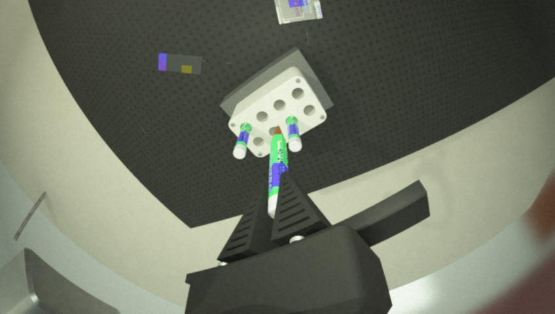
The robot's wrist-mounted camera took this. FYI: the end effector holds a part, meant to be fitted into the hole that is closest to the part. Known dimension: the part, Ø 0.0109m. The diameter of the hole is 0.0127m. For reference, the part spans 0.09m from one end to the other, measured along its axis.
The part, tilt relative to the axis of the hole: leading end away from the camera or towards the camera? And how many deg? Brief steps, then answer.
Leading end at [277, 123]
50 mm back along its center line: [278, 161]
If it were straight, that would be at [278, 161]
The difference has a component of 0.0 px towards the camera
At about 1.3 px/mm, that's 0.0 / 1.3 = 0.0 mm
Its tail end leans asin(0.0 / 50) = 0° that way
=> 0°
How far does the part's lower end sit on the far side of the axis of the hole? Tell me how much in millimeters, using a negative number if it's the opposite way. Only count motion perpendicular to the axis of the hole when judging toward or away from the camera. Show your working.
Leading end at [277, 123], hole at [279, 105]
Gap along the axis ≈ 43.1 mm
Pushed straight in, it lands at [277, 104]
Its miss has a component of 1.1 px towards the camera
Scale that way ≈ 0.92 px/mm
Offset = 1.1 / 0.92 = 1.2 mm
=> -1.2
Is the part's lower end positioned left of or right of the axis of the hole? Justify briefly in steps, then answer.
Leading end at [277, 123], hole at [279, 105]
Gap along the axis ≈ 43.1 mm
Pushed straight in, it lands at [277, 104]
Its miss has a component of 2.1 px left
Scale that way ≈ 1.01 px/mm
Offset = 2.1 / 1.01 = 2.1 mm
=> left
